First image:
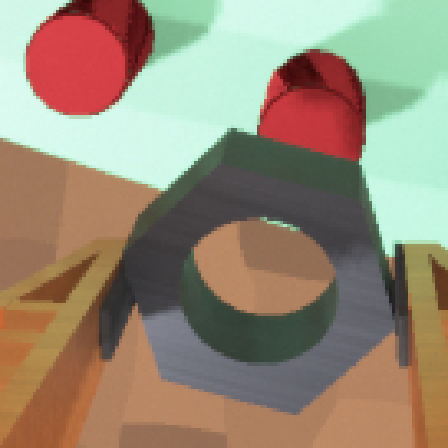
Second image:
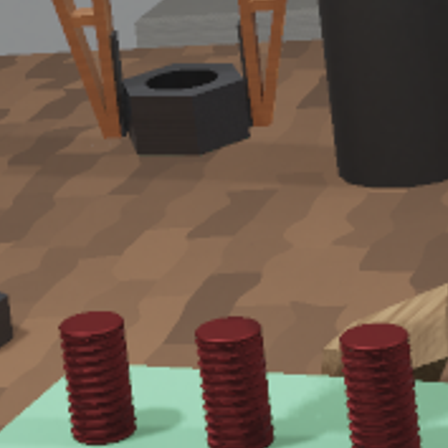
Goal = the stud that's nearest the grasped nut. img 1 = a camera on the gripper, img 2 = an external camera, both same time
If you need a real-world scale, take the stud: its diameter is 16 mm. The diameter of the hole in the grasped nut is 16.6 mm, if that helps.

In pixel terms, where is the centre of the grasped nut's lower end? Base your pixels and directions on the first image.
(266, 248)
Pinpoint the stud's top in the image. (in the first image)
(310, 138)
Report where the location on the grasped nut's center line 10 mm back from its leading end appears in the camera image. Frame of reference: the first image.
(261, 280)
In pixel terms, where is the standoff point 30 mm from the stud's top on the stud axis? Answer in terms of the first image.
(302, 197)
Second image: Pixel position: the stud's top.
(227, 327)
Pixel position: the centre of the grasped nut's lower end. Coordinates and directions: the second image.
(189, 137)
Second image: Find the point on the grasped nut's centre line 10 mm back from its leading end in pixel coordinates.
(183, 95)
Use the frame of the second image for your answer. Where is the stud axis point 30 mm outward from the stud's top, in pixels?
(212, 199)
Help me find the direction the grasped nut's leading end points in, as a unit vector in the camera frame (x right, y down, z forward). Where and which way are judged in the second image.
[0.12, 0.99, 0.11]
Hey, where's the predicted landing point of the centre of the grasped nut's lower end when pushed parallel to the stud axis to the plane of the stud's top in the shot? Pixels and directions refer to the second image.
(211, 331)
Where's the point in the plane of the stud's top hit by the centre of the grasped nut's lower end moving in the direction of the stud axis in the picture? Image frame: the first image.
(285, 149)
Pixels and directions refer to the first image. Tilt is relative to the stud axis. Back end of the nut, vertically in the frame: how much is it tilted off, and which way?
2.1°, down
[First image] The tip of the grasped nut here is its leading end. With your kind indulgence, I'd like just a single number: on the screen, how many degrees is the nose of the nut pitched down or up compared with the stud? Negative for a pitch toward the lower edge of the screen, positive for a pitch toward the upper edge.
+2.1°
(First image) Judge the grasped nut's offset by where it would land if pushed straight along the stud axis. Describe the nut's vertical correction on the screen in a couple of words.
Move it up
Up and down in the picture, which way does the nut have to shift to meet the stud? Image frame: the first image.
Up
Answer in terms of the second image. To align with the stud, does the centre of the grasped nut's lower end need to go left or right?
Right
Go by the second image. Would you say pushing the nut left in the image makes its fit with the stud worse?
Yes
